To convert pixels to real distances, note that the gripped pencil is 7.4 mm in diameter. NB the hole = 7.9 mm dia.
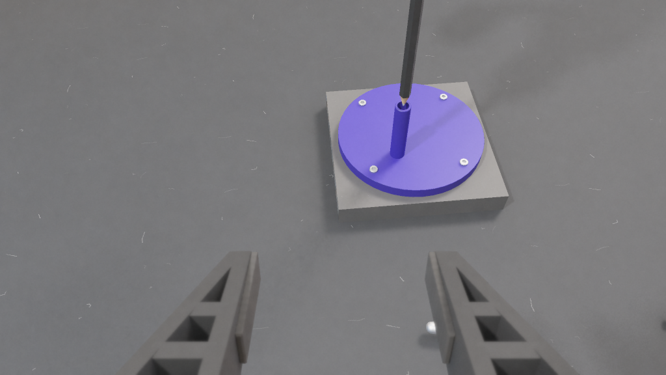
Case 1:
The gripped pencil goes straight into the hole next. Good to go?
Yes. It's lined up and straight, so push it straight in.
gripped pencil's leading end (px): (403, 105)
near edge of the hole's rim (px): (402, 109)
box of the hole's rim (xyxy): [397, 101, 409, 109]
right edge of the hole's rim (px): (409, 106)
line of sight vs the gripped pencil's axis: 46°
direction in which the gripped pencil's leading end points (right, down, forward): [0.02, 0.60, 0.80]
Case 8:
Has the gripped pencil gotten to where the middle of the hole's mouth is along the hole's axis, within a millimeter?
yes
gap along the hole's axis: 0.2 mm
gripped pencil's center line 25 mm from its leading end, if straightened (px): (407, 75)
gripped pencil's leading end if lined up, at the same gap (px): (403, 105)
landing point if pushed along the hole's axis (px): (403, 105)
